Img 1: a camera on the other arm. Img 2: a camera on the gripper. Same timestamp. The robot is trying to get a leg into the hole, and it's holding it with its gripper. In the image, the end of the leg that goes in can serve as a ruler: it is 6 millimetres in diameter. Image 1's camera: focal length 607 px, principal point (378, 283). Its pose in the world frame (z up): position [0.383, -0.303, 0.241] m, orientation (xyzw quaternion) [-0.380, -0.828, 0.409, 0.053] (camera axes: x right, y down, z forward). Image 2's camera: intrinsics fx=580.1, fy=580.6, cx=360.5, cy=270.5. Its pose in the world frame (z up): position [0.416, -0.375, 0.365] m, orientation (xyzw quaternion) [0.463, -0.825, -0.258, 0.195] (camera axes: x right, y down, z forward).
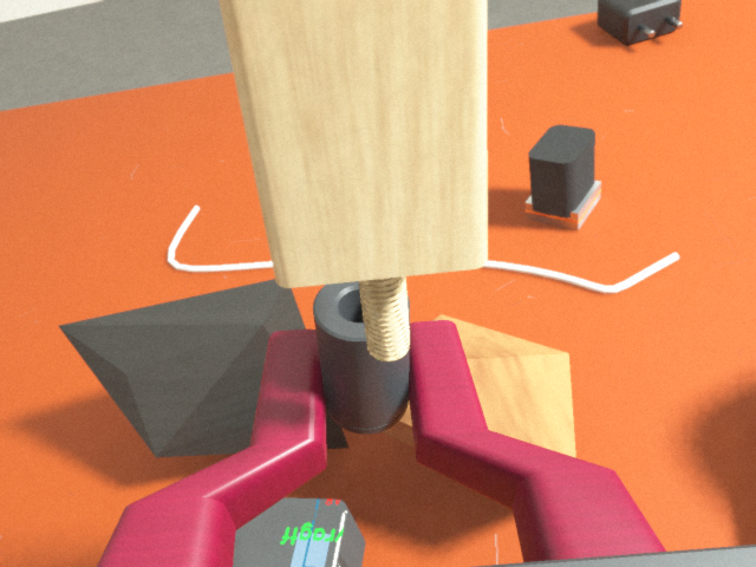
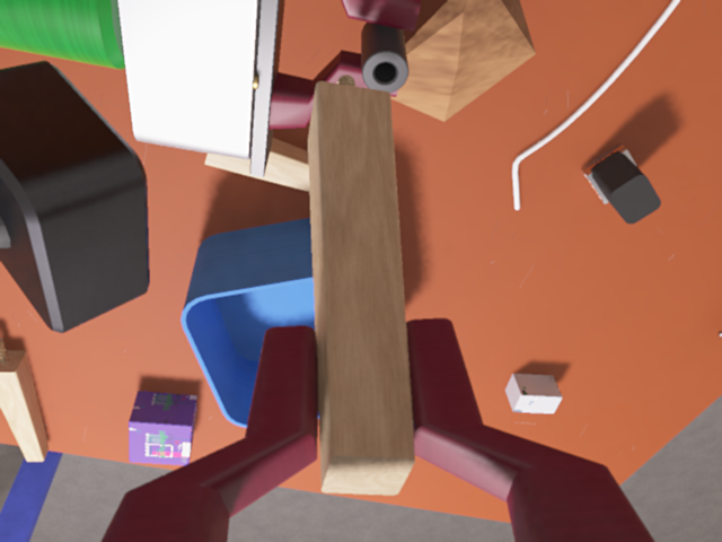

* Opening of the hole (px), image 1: (361, 303)
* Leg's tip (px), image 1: (388, 346)
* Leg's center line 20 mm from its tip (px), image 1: (377, 231)
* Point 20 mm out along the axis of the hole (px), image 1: (354, 198)
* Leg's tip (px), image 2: (346, 82)
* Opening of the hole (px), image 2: (385, 73)
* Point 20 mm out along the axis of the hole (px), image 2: (388, 107)
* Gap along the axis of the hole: 0.004 m
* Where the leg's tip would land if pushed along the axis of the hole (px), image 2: (346, 76)
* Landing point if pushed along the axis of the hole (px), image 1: (389, 363)

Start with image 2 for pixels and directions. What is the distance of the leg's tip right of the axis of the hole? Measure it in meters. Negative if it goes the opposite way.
-0.013

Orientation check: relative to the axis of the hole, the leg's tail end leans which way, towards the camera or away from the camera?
Towards

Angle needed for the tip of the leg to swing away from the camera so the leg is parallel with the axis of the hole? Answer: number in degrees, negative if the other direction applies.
-3
